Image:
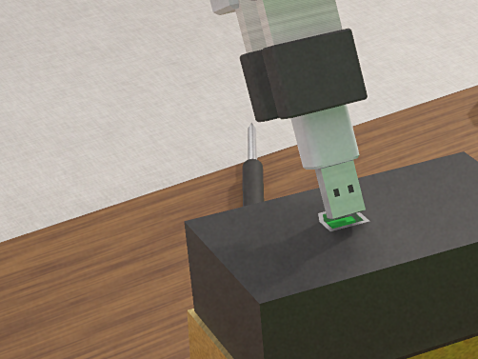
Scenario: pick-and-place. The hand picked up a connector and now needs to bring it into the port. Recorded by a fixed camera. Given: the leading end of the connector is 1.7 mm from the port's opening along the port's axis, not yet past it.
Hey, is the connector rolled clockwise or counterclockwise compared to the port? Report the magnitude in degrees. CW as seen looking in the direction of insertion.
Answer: clockwise, 4 deg
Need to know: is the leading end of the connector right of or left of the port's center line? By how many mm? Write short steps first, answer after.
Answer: Tip at (344, 214), port at (340, 218)
Gap along the axis ≈ 1.7 mm
Pushed straight in, it lands at (344, 221)
Its miss has a component of 3.6 px right
Scale that way ≈ 4.34 px/mm
Offset = 3.6 / 4.34 = 0.8 mm
=> right, 0.8 mm
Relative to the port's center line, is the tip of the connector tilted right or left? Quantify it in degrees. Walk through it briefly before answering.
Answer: Tip at (344, 214)
20 mm back along its center line: (323, 129)
If it were straight, that would be at (341, 134)
The difference has a component of 18.0 px left
At about 4.48 px/mm, that's 18.0 / 4.48 = 4.0 mm
Its rear end leans asin(4.0 / 20) = 12° that way, so its tip points right
=> right, 12 deg
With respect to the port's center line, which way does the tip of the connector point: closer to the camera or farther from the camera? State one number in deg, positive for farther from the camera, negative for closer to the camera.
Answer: -21
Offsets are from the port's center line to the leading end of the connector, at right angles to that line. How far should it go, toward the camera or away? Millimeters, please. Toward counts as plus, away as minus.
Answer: -1.5 mm
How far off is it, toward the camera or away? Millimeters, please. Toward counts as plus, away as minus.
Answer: +1.5 mm
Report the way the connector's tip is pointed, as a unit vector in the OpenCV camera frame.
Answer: [0.22, 0.95, 0.22]
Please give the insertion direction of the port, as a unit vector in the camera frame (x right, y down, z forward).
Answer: [-0.01, 0.84, 0.55]
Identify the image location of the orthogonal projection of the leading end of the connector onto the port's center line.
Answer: (340, 211)
